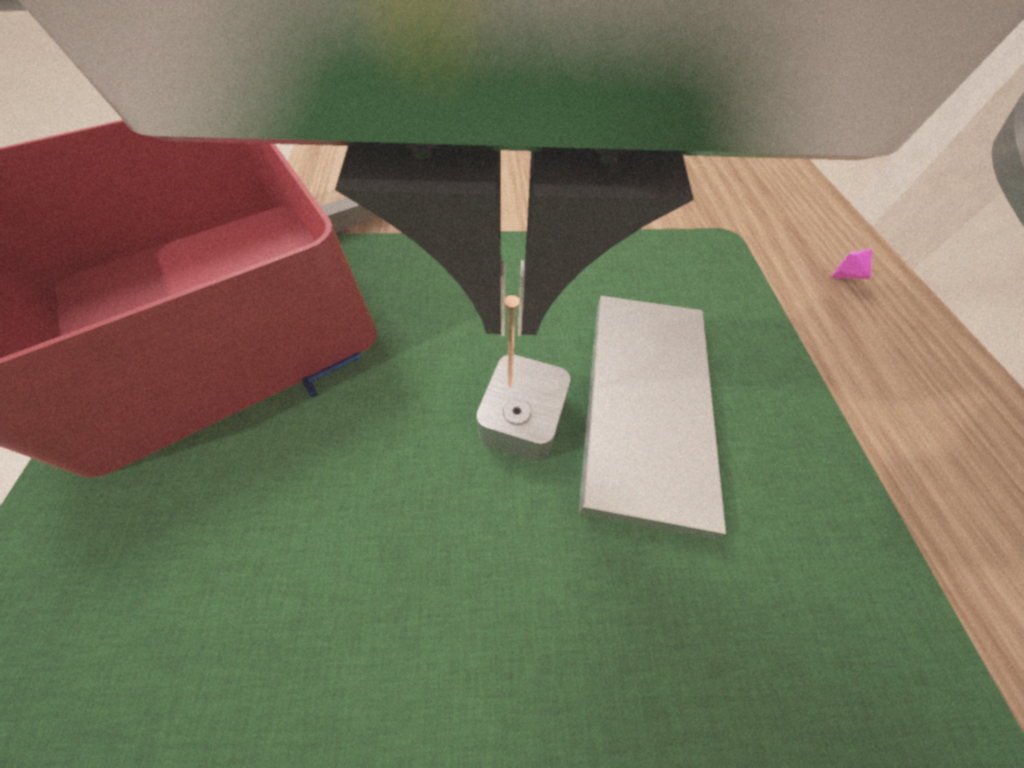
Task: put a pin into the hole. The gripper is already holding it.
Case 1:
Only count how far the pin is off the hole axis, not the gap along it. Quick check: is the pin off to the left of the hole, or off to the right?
It's off to the left.

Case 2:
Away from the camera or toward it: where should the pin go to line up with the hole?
Toward it

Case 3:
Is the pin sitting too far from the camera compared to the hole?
Yes

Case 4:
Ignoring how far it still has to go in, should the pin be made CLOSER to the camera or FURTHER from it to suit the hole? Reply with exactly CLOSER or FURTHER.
CLOSER
